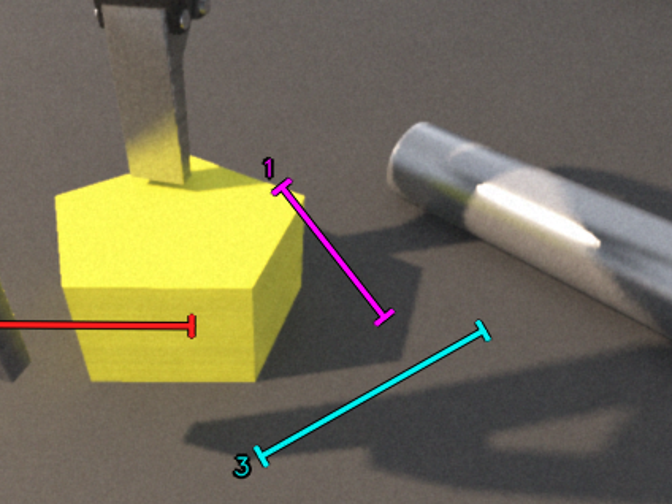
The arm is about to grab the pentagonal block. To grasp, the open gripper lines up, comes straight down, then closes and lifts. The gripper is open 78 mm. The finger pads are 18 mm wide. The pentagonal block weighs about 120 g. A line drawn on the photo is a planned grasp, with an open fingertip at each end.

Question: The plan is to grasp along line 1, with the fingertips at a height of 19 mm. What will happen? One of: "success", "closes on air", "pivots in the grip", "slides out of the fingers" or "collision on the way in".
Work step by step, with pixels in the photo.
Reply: Open fingertips: (281, 186) and (384, 317)
Way in: clear.
The fingers overlap it by 16 mm from their tips.
They meet a corner or a slope.
That's too steep for friction to hold.
Answer: slides out of the fingers
